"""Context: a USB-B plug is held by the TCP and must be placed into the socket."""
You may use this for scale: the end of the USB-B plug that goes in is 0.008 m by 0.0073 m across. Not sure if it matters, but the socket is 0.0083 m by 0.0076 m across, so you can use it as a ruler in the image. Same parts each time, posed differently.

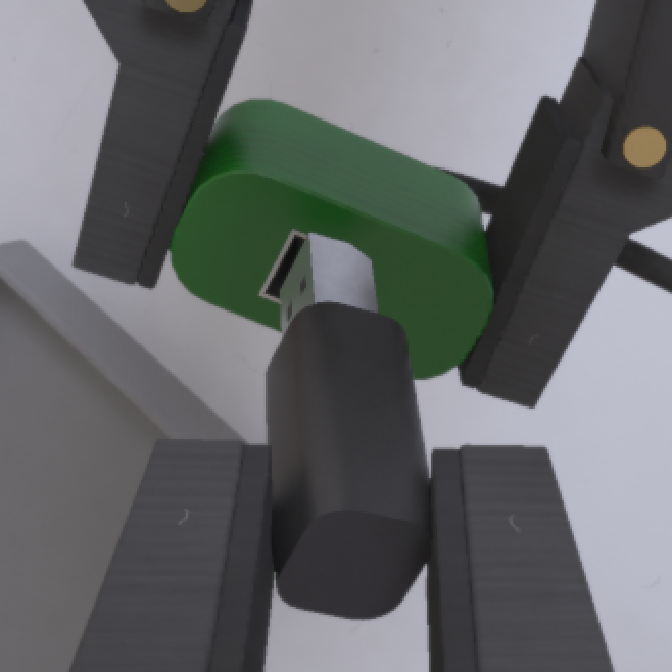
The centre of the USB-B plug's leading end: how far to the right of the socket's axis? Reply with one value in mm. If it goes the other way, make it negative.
+2
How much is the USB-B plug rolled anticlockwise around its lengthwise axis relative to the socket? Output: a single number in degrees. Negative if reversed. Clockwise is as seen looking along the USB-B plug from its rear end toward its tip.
+2
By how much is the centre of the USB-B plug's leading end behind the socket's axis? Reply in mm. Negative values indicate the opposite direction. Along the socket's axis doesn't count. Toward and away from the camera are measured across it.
-6
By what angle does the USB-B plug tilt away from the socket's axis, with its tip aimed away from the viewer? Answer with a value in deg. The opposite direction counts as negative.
-7
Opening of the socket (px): (311, 276)
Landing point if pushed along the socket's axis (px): (330, 234)

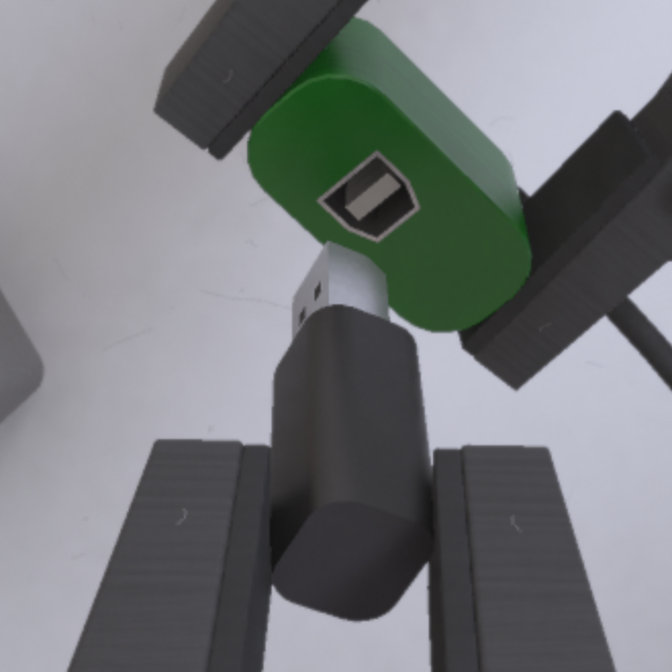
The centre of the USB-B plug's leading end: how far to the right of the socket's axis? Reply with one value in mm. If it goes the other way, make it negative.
-3
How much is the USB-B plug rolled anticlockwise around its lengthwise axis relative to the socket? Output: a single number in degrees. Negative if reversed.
+19
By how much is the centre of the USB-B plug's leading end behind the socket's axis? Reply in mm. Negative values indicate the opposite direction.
+3
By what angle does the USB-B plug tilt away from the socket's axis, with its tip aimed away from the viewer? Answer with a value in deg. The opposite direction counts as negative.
-4
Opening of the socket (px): (373, 200)
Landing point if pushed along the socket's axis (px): (345, 225)
